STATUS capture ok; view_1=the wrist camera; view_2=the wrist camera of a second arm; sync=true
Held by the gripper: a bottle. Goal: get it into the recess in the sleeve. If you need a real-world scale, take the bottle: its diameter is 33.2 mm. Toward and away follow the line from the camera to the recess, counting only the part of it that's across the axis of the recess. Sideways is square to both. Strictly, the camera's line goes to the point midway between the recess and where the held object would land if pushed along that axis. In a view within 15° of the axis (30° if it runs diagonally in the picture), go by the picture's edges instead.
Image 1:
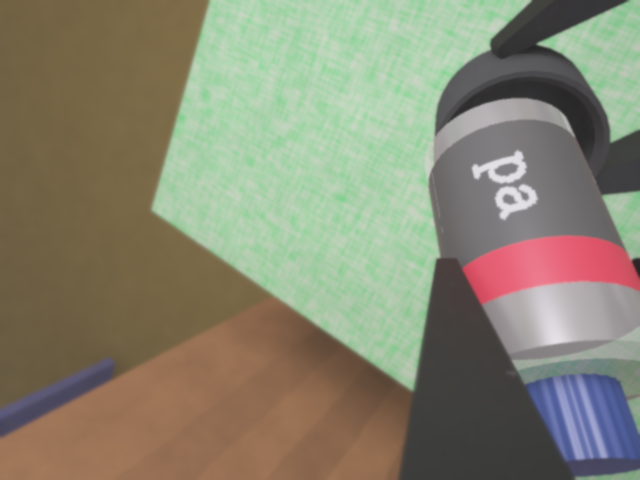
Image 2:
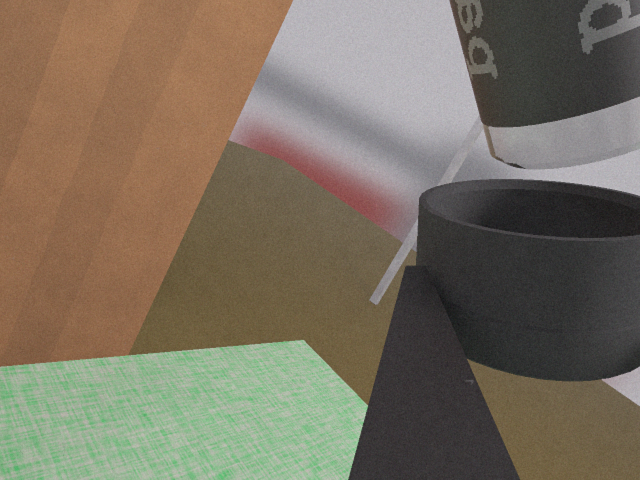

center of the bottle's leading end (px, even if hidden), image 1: (493, 149)
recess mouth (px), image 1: (517, 152)
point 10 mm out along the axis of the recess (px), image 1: (521, 171)
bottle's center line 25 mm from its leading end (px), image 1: (518, 232)
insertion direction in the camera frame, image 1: [0.22, -0.60, 0.77]
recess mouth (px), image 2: (537, 202)
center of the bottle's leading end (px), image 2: (584, 136)
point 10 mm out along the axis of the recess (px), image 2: (544, 148)
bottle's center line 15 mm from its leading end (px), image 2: (569, 56)
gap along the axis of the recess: 11 mm
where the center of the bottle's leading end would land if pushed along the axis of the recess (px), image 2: (575, 196)
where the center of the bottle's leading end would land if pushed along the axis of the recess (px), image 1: (490, 129)
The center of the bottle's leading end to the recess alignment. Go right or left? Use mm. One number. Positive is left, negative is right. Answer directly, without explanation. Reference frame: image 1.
-5
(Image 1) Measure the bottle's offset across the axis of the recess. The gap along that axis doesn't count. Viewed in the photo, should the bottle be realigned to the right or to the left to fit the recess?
Right
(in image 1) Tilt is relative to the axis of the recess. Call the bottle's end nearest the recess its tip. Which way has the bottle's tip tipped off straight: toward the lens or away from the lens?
Toward the lens, by 20°.
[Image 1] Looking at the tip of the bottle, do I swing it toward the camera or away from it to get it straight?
Away
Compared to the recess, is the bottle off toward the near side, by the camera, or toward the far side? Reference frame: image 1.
Toward the near side, 9 mm.
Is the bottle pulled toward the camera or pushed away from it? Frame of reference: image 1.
pulled
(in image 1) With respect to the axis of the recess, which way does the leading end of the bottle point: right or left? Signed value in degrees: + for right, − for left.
-4
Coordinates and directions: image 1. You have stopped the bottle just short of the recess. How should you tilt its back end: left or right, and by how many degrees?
Left, 4°
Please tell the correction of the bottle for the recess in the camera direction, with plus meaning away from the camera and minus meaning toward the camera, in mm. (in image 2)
-8 mm
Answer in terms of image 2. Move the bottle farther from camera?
No
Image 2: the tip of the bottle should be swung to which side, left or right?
left
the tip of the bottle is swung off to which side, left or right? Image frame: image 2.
right
